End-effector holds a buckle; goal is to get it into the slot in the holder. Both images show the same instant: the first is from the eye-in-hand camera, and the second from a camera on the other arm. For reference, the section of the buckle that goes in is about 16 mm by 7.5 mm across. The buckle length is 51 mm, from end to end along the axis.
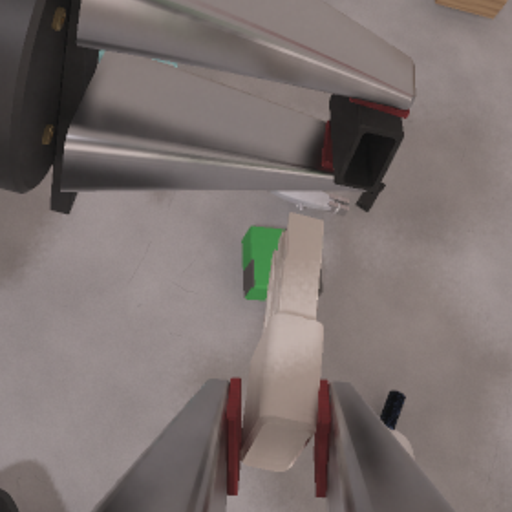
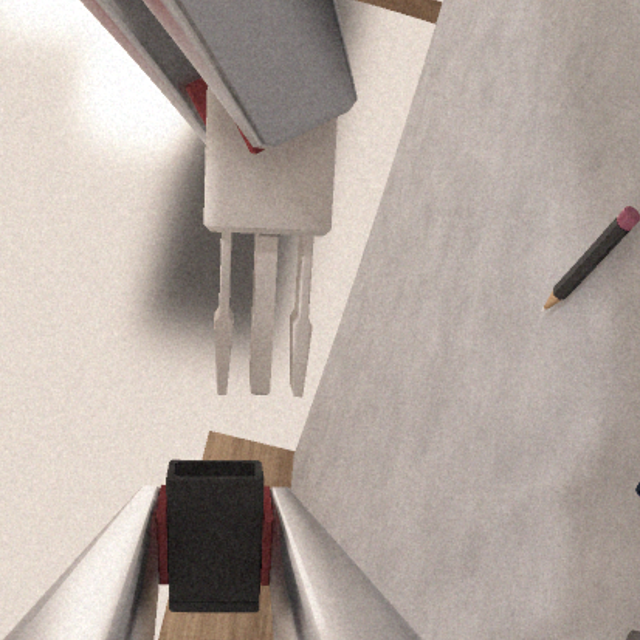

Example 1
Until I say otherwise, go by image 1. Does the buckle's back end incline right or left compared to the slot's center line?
Left

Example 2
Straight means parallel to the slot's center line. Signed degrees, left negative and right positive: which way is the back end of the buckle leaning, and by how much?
-5°

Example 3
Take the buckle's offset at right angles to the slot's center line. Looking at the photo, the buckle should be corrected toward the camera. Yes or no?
Yes

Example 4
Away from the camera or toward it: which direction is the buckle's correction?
Toward the camera.

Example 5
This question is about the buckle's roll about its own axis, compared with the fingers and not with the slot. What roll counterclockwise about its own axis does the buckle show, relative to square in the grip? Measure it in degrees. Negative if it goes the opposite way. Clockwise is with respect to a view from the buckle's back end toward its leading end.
-15

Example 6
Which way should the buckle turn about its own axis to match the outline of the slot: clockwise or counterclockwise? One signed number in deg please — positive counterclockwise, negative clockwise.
0

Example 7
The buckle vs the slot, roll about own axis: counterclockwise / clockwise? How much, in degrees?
0 degrees

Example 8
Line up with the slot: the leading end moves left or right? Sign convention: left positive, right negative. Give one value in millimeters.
-16.7
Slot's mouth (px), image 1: [368, 161]
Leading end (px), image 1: [297, 237]
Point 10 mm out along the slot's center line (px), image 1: [371, 191]
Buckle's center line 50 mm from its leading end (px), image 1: [275, 445]
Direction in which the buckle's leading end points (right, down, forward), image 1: [0.09, -0.80, 0.59]
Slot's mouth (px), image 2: [215, 469]
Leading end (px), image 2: [259, 388]
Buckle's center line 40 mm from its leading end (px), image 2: [269, 151]
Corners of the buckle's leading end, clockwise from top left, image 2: [217, 379], [298, 382], [303, 397], [216, 394]
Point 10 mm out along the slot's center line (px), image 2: [215, 421]
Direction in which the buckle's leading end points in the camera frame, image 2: [-0.03, 0.91, 0.42]
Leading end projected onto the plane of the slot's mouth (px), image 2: [255, 499]
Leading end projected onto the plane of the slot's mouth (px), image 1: [296, 170]
